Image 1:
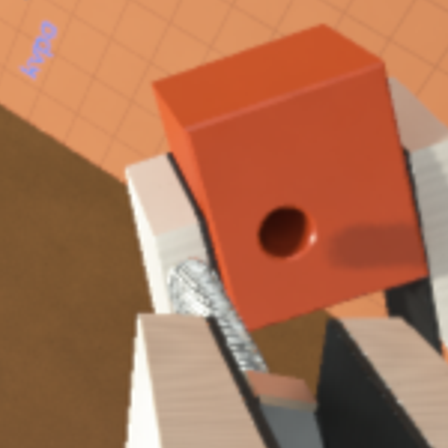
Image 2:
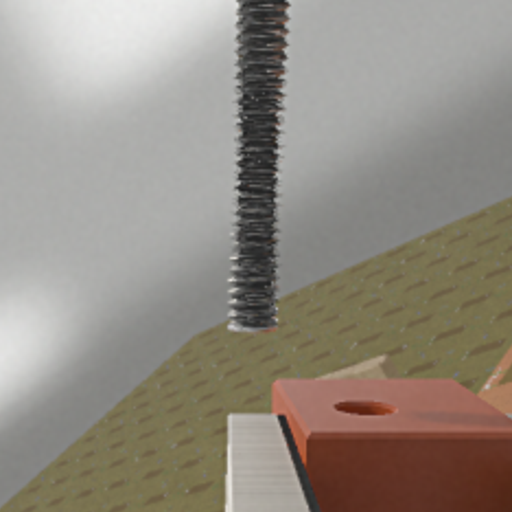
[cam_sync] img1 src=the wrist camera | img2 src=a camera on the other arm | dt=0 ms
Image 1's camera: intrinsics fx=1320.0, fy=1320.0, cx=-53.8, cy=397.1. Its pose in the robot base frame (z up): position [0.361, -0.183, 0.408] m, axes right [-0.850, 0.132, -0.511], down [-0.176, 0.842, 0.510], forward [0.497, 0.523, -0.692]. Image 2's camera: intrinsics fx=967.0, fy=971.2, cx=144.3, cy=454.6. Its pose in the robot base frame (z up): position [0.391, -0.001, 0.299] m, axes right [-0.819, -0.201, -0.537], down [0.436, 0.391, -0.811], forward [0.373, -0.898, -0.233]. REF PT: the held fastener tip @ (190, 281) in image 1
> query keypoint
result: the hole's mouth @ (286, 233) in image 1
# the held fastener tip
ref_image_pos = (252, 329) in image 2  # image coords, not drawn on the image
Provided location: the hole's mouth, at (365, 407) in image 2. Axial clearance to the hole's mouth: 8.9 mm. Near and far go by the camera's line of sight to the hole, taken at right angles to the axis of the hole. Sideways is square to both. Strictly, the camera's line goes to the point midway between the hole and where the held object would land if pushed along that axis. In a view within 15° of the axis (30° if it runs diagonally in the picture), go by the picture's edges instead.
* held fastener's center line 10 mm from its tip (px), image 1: (205, 311)
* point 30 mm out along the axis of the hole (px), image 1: (353, 322)
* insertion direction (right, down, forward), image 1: [0.00, -0.42, 0.91]
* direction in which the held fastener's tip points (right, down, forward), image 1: [0.00, -0.41, 0.91]
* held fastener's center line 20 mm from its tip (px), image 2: (258, 146)
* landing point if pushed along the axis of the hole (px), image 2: (250, 405)
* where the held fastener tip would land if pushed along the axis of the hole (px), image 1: (178, 257)
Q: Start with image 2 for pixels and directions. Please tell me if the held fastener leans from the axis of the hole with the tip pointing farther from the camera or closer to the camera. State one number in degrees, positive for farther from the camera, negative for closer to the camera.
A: 0
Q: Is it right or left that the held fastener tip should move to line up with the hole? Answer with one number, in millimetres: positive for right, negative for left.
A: 13.3
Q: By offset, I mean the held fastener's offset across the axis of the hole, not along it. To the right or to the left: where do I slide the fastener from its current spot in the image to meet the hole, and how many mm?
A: To the right, 13.3 mm
